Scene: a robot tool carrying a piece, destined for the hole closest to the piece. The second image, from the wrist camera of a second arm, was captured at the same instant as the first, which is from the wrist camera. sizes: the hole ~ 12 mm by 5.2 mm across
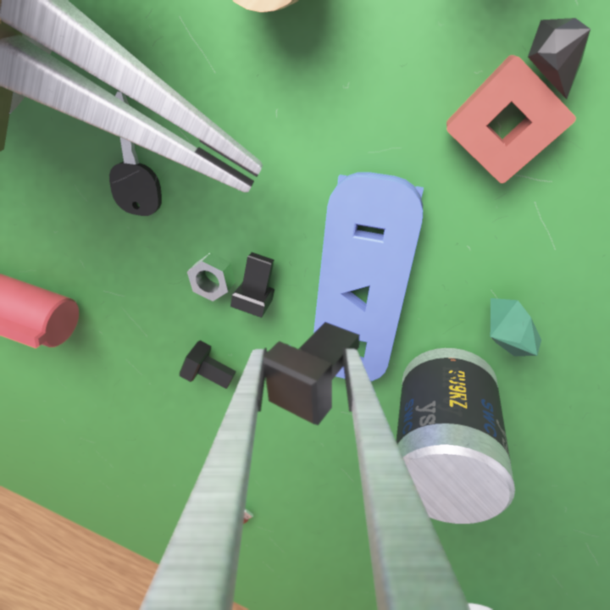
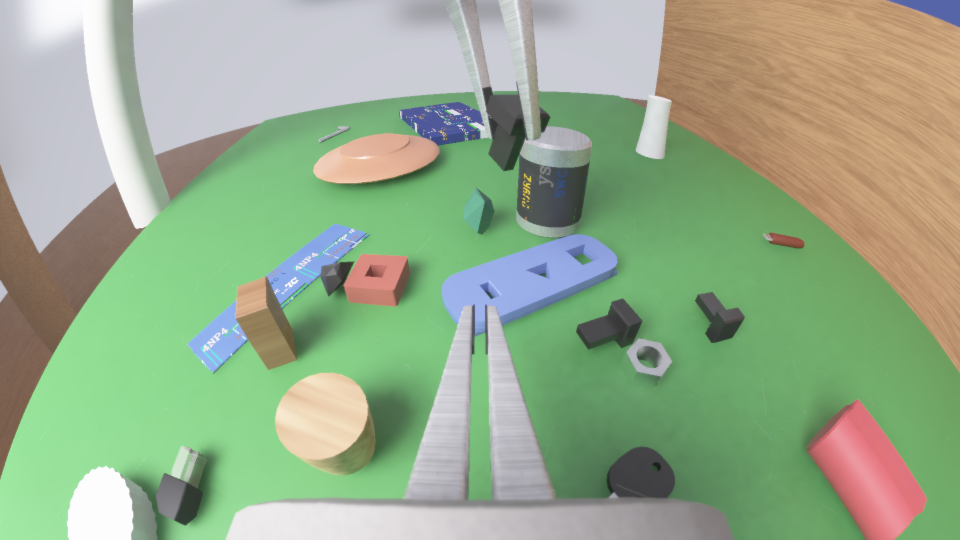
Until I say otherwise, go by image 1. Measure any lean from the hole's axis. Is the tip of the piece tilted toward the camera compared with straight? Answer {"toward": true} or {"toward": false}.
{"toward": true}
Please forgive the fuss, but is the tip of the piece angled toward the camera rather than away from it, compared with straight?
Yes
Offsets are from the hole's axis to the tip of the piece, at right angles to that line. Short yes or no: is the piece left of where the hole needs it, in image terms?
No
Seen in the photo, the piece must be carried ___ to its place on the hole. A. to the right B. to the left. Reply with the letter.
B
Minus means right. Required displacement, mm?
2.0 mm
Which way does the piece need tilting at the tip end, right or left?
Left
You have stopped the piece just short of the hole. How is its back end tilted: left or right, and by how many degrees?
Left, 18°
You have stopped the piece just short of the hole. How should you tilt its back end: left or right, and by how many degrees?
Right, 18°
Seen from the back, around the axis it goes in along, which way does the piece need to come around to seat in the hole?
Clockwise
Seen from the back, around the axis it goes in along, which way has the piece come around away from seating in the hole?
Counterclockwise
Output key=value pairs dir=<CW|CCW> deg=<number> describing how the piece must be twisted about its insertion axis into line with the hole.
dir=CW deg=5
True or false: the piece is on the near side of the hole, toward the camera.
False
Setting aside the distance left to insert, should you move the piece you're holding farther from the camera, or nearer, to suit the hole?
Nearer
